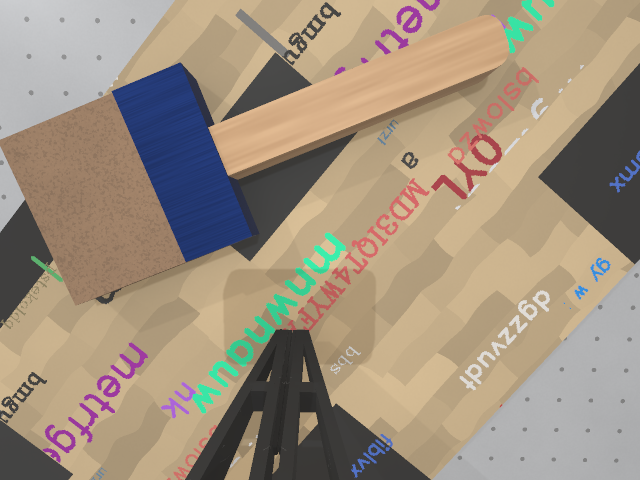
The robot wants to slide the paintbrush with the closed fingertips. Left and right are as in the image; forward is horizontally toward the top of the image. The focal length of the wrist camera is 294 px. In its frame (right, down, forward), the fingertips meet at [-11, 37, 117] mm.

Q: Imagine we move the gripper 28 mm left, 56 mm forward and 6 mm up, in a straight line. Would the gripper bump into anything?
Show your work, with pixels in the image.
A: Path of the gripper's tip: [292, 333] to [212, 190]
Height above the table: 5 mm to 11 mm
After 39 mm, a finger hits the paintbrush at [227, 244].
Answer: Yes

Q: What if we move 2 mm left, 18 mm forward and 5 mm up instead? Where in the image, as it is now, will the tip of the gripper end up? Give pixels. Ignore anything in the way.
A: [285, 293]
